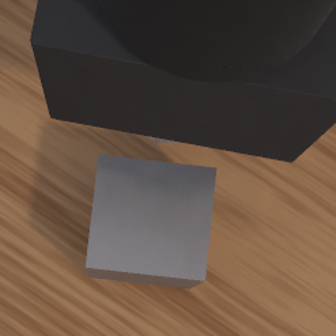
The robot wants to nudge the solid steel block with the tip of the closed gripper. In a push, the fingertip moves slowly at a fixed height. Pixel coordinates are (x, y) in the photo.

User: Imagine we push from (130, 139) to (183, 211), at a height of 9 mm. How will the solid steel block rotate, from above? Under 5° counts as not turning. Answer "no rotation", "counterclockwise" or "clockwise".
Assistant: clockwise
